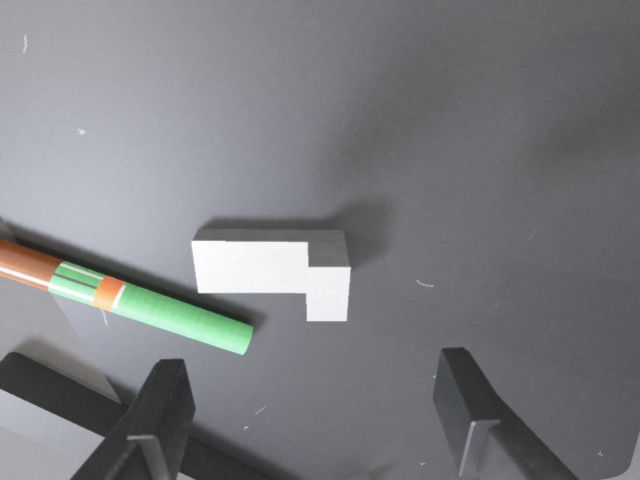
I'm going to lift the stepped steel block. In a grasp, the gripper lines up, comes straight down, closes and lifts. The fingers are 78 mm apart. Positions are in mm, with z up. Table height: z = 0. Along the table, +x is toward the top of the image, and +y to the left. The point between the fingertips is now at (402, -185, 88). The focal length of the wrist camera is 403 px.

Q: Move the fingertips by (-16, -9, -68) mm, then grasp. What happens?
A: It's held firmly, and lifts cleanly.

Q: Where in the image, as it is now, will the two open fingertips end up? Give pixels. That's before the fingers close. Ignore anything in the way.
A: (249, 296) and (409, 290)

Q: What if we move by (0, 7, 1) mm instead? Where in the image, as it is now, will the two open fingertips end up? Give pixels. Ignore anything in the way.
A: (167, 388) and (415, 377)

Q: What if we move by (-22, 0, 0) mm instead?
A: (200, 430) and (426, 420)
